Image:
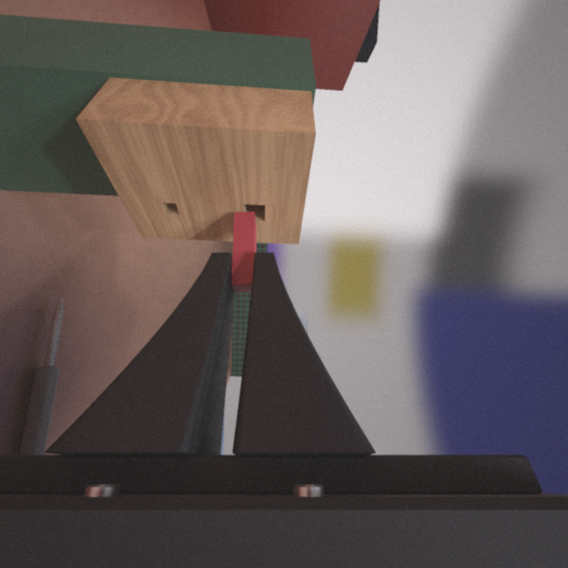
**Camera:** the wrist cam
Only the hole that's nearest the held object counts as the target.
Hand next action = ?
Tilt the held object's back end 4 degrees to the left and 9 degrees toward the viewer, pivoting on its leading end. Roll it 3 degrees clockwise, as seen from its back end. Shift the held object 3 mm to the right and 2 mm toward the viewer. Then push it straight in.
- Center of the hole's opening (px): (254, 212)
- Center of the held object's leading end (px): (245, 217)
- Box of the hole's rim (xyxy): [243, 204, 265, 221]
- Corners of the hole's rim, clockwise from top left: (243, 204), (264, 205), (265, 221), (244, 220)
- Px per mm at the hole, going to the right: 2.8
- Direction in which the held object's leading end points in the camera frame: [-0.04, -0.92, 0.40]
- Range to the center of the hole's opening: 10.1 cm
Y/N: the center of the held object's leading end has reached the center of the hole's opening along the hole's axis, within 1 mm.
Yes
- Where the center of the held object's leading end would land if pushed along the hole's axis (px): (245, 216)
